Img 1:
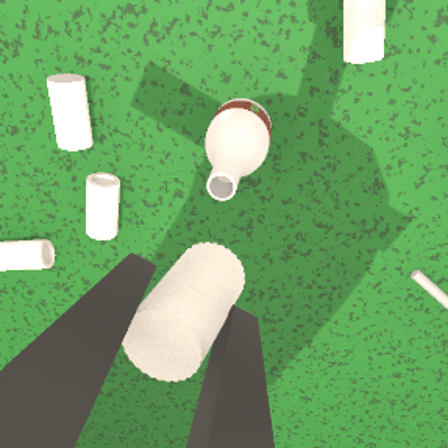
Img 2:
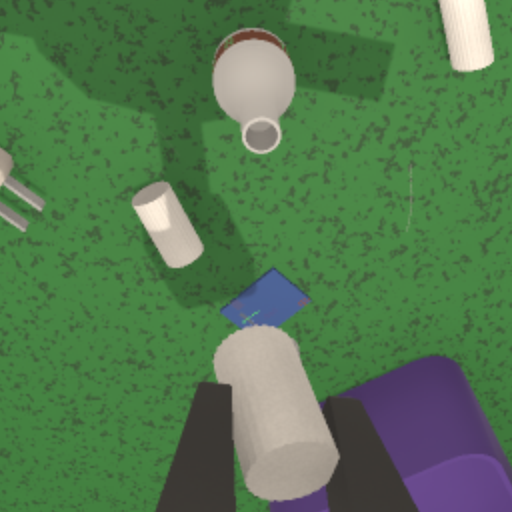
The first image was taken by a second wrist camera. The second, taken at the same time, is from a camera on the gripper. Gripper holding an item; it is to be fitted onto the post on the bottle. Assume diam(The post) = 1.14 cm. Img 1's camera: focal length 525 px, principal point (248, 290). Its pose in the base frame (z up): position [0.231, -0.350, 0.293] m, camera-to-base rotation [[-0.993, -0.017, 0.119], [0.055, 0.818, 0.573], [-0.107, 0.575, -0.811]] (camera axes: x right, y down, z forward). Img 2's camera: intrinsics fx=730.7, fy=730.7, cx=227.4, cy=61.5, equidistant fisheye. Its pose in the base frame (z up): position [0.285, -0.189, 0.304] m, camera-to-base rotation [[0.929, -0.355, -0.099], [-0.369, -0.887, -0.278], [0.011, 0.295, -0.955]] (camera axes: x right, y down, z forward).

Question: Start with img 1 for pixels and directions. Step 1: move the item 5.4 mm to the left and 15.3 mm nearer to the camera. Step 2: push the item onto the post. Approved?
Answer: Not yet. That move goes the wrong way. Tilt the item's tail end 10 deg to the right and 2 deg further from the camera, pivoting on its leading end. Move the item 5.4 mm to the left and 15.3 mm further from the camera. Then push it straight on.
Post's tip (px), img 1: (221, 187)
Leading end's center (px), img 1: (212, 273)
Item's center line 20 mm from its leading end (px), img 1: (181, 317)
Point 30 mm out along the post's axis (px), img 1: (207, 224)
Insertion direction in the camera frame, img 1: [0.11, -0.57, 0.81]
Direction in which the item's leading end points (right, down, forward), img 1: [0.26, -0.48, 0.84]
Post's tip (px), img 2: (261, 135)
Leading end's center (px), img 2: (254, 356)
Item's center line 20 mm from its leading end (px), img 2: (277, 427)
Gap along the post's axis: 78.0 mm
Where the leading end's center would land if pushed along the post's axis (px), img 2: (242, 184)
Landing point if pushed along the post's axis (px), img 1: (247, 155)
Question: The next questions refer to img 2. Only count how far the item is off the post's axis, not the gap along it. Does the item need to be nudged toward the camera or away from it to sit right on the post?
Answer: Toward it
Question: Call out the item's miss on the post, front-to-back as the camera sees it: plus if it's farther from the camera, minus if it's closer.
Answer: +14.7 mm
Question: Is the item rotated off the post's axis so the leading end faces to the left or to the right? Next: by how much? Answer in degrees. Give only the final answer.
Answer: 10 deg left
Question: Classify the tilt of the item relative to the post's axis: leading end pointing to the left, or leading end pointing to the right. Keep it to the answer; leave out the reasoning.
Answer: Left
